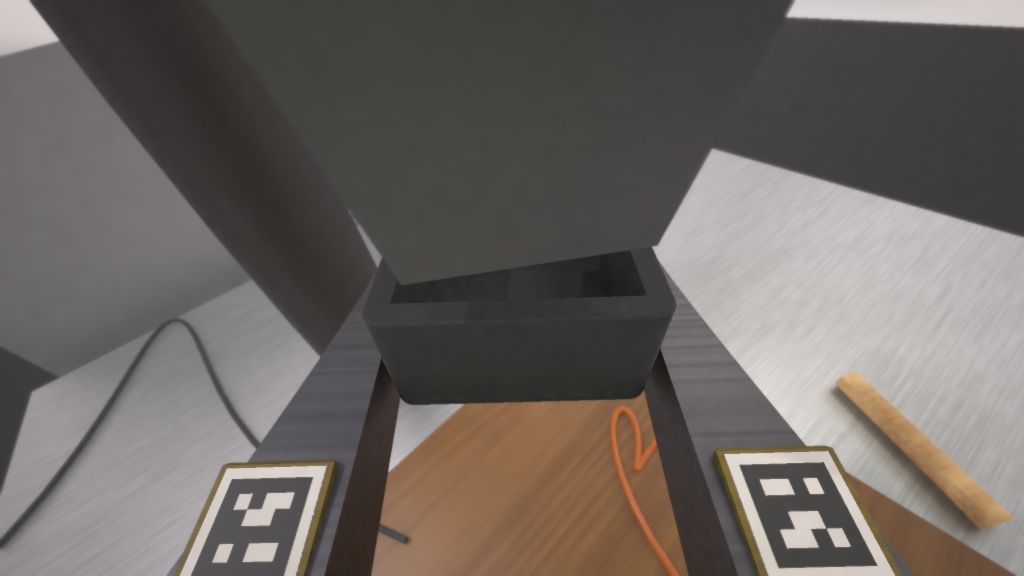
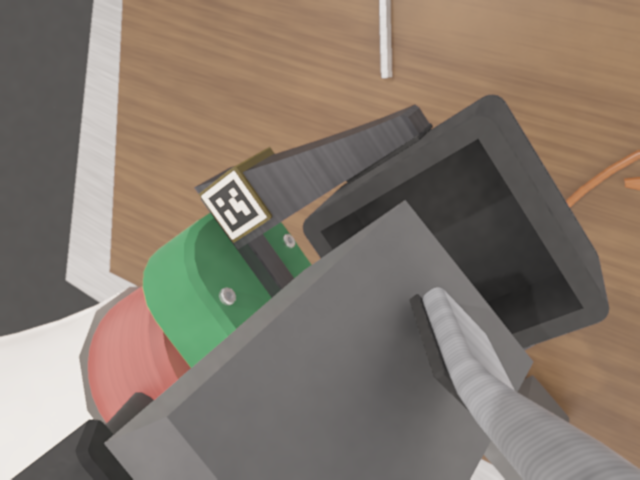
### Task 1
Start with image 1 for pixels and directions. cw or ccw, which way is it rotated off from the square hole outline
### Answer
ccw

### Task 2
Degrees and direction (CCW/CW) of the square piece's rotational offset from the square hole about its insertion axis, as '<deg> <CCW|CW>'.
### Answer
7 CCW

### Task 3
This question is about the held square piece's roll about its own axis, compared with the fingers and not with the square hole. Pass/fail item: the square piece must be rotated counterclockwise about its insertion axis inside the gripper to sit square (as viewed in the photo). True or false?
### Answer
True

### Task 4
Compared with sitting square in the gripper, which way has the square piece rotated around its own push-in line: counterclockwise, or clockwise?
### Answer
It has rotated clockwise, by 2 degrees.

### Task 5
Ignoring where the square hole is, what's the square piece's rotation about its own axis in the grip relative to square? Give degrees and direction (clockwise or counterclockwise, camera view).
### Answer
2° clockwise

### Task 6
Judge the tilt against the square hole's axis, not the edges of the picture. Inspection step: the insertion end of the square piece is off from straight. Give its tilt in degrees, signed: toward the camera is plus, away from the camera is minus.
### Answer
-19°

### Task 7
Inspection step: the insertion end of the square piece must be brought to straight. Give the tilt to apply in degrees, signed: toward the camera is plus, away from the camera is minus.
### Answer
19°

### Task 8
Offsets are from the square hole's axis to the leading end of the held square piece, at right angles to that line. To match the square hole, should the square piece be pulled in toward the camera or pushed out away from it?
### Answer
Pushed out

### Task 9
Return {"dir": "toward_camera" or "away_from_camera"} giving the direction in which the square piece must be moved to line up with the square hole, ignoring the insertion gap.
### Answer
{"dir": "away_from_camera"}
